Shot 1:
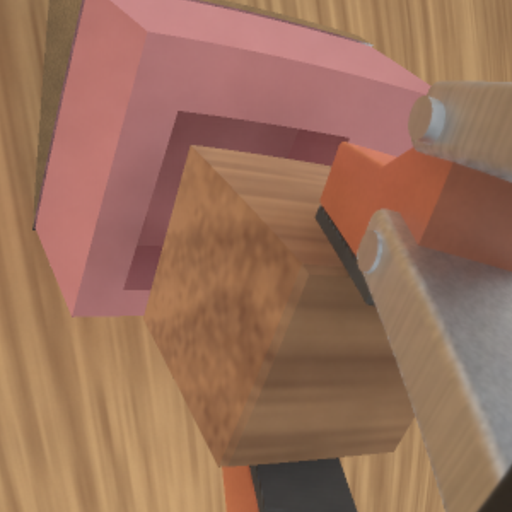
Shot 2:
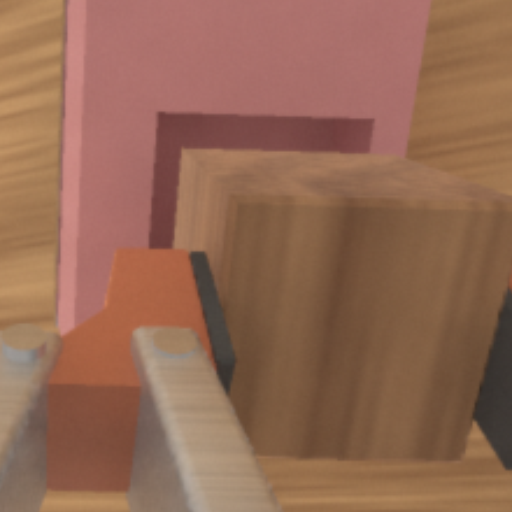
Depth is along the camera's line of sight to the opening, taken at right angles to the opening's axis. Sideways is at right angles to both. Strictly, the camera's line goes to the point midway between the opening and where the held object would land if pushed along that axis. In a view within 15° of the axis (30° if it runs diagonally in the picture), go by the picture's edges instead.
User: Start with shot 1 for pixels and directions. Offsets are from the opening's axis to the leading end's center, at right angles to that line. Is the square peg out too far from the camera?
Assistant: No
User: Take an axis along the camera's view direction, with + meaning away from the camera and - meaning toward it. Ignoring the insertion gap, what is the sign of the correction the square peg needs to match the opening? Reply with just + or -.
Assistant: +
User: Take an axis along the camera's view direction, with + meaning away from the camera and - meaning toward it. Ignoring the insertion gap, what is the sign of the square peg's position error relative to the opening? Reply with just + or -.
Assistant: -
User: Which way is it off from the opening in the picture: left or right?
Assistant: Left
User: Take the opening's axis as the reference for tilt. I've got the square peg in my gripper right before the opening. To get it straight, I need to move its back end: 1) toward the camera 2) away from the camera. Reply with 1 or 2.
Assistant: 2
